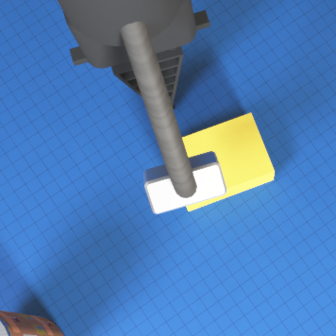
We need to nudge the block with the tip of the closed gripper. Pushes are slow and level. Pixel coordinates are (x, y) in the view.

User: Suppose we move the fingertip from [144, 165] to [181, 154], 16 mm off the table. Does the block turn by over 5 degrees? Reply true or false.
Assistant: true
